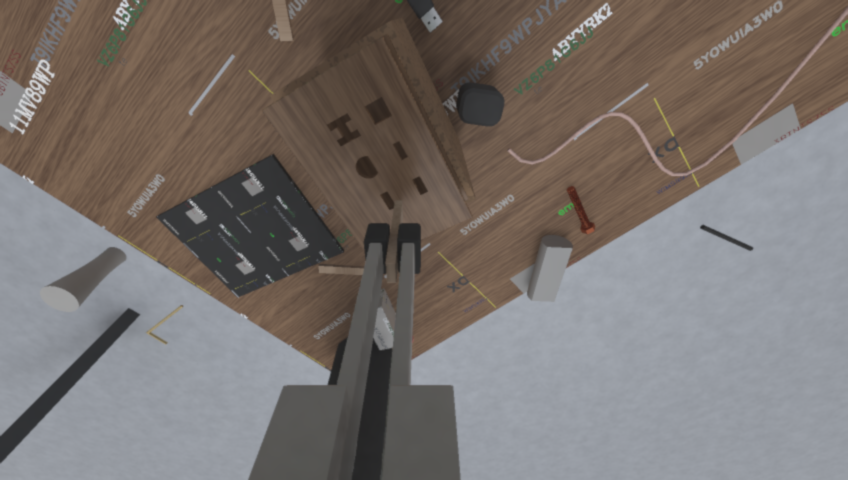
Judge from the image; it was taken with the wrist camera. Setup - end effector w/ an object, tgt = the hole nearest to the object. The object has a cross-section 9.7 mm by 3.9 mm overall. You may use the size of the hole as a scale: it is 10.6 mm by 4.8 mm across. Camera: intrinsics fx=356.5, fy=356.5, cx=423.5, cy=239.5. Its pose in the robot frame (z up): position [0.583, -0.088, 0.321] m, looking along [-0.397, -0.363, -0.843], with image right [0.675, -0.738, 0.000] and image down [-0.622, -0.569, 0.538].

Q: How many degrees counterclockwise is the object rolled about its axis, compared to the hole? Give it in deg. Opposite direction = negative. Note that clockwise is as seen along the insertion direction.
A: -27
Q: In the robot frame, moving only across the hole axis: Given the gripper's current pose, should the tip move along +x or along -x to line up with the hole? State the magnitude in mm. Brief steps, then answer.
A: Move right ≈ -6.4 mm, along [0.53, -0.85, 0.00]
Move to the far side ≈ 0.2 mm, along [-0.85, -0.53, 0.00]
x: -6.4 × 0.53 + 0.2 × -0.85 = -3.6 mm
Answer: -x, 3.6 mm
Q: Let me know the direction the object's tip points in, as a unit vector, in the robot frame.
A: [0.00, 0.00, -1.00]
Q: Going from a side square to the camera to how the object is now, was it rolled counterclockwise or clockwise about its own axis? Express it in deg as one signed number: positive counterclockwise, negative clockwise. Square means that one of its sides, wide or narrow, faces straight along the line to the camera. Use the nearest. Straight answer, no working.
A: +9
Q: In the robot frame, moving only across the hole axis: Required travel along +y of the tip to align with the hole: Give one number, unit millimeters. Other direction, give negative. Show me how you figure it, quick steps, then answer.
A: Move right ≈ -6.4 mm, along [0.53, -0.85, 0.00]
Move to the far side ≈ 0.2 mm, along [-0.85, -0.53, 0.00]
y: -6.4 × -0.85 + 0.2 × -0.53 = 5.3 mm
Answer: +5.3
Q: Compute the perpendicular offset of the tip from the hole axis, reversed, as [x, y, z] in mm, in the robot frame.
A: [-3.5, 5.3, 0.0]
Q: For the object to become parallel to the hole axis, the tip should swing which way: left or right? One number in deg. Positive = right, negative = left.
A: 0
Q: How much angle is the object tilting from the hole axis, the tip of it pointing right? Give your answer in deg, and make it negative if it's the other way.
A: 0
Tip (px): (399, 208)
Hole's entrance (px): (388, 200)
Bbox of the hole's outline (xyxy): [379, 191, 397, 210]
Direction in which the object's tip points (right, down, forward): [0.00, -0.54, 0.84]
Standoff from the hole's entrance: 6.8 mm
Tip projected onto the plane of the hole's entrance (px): (399, 202)
